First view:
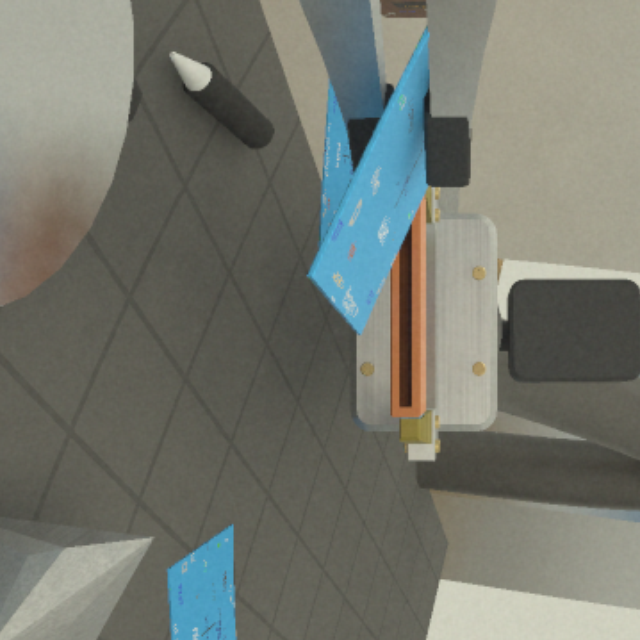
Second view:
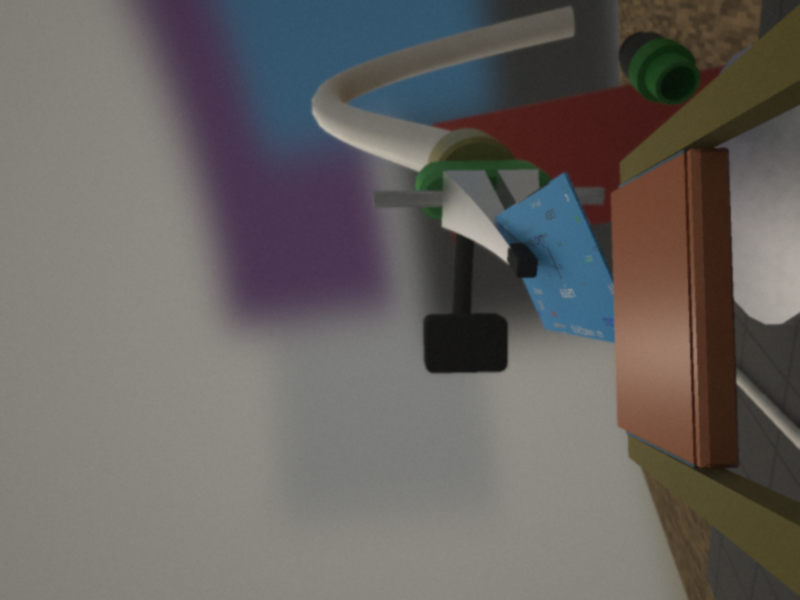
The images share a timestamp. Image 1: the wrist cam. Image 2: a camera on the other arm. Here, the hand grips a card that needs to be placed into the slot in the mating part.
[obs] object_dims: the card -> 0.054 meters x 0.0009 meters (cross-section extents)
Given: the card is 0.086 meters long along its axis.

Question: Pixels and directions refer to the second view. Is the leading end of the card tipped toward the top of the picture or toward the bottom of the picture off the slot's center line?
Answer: Down
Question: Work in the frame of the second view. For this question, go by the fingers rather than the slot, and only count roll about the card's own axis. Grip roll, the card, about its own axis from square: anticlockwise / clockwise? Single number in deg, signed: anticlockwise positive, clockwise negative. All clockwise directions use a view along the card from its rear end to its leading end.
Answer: -23.6
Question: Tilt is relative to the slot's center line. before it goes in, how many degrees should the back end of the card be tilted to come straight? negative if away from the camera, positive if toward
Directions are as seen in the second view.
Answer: -1.6°
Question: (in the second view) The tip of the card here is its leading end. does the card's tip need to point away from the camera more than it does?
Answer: no
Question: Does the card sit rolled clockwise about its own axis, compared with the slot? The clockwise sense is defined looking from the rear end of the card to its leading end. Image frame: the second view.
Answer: Yes
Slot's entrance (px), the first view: (405, 291)
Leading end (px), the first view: (407, 227)
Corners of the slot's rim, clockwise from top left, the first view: (400, 178), (412, 178), (411, 407), (399, 407)
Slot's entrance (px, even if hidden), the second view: (627, 308)
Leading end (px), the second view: (604, 260)
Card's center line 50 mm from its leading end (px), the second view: (547, 268)
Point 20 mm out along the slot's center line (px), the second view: (598, 309)
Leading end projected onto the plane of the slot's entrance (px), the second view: (622, 256)
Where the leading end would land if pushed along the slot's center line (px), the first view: (409, 236)
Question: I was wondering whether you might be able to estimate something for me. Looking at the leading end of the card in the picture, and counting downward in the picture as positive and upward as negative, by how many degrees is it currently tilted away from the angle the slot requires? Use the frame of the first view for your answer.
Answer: +1.9°
